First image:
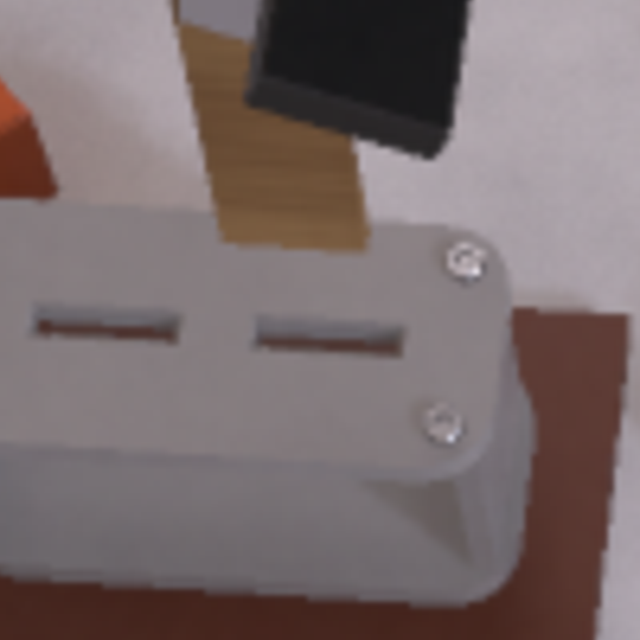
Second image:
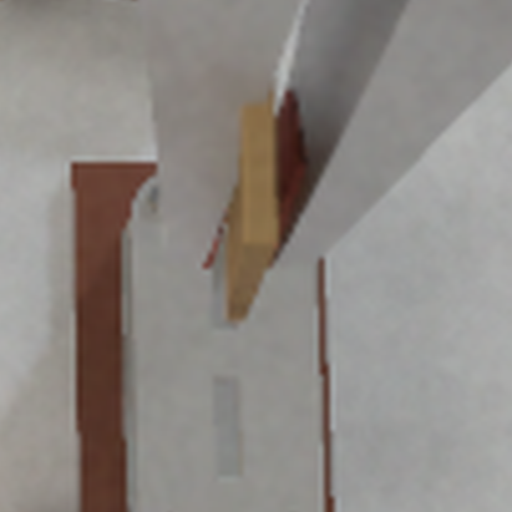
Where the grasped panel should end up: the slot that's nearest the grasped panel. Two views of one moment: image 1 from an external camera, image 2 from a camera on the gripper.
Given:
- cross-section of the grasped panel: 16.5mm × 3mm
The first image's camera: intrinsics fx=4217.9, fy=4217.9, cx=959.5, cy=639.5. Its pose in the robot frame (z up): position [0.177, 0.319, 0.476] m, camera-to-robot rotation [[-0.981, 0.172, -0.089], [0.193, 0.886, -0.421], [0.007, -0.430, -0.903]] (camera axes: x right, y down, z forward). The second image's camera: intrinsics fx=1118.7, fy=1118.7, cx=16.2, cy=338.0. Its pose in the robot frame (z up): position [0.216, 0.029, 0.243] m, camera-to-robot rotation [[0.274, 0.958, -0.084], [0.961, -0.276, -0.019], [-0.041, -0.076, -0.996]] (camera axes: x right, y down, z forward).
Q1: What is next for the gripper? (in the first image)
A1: Swing the grasped panel's rear end 2° left and 7° toward the camera, pivoting on its tip. Shift the grasped panel 0.6 mm right and 1.4 mm toward the camera. Then push it straight in.
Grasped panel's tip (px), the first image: (296, 239)
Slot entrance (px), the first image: (326, 336)
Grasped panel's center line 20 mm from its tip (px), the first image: (274, 127)
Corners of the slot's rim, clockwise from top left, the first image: (256, 318), (401, 327), (397, 354), (252, 345)
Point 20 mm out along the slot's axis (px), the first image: (304, 249)
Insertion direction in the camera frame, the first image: [-0.01, 0.43, 0.90]
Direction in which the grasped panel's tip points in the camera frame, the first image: [-0.01, 0.54, 0.84]
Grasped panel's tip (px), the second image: (234, 271)
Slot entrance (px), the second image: (223, 281)
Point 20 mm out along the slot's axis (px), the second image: (241, 265)
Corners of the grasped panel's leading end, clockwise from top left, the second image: (224, 221), (243, 220), (244, 322), (226, 322)
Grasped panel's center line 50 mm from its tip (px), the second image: (246, 216)
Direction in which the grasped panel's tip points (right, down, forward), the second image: [0.16, 0.07, 0.98]
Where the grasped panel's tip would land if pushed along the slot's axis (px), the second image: (217, 286)
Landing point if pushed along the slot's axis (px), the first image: (319, 328)
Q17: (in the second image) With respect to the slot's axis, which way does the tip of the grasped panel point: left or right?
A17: Right
